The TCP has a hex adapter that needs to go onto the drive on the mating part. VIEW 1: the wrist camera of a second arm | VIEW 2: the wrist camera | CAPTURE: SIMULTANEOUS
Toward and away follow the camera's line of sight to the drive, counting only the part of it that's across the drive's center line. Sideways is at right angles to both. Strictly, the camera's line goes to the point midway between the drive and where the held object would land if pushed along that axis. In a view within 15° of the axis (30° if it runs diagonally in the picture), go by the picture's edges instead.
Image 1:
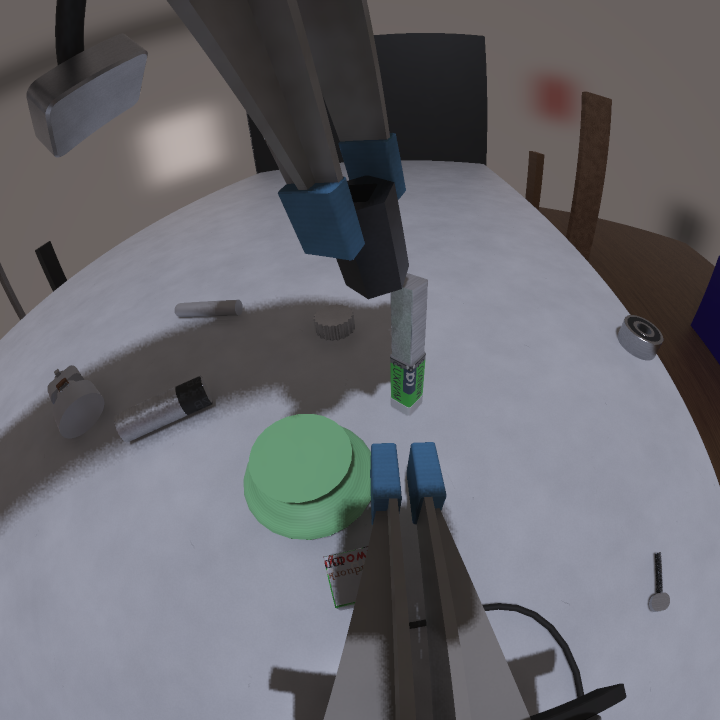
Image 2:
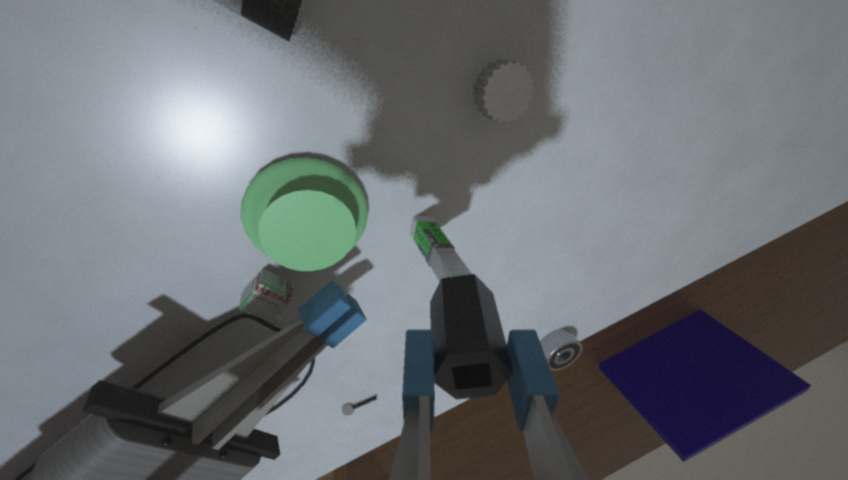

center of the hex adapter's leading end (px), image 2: (461, 296)
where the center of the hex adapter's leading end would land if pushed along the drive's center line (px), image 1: (378, 284)
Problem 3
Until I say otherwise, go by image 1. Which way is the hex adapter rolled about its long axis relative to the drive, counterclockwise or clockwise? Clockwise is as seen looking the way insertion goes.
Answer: counterclockwise
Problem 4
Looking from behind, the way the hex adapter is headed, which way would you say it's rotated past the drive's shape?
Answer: Counterclockwise.
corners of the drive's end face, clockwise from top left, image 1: (389, 282), (405, 272), (428, 279), (412, 290)
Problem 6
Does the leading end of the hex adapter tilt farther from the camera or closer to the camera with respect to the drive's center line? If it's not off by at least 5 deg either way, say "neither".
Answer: farther
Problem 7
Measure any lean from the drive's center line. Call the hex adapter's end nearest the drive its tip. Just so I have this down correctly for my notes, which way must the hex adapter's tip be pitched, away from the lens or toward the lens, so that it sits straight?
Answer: Toward
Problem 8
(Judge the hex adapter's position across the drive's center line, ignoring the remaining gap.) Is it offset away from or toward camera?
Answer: Toward
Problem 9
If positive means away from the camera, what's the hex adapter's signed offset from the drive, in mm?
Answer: -3.0 mm
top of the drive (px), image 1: (409, 281)
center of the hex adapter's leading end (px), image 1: (377, 275)
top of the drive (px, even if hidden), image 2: (472, 304)
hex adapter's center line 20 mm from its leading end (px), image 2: (465, 330)
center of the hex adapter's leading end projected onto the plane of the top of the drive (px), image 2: (457, 290)
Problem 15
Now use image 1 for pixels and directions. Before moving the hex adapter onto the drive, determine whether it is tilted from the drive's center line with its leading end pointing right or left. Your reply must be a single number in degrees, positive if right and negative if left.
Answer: 7
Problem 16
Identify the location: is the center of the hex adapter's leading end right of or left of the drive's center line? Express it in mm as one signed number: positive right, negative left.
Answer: -13.6
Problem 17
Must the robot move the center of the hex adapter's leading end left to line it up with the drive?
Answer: no
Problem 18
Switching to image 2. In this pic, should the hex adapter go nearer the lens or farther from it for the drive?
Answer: Farther
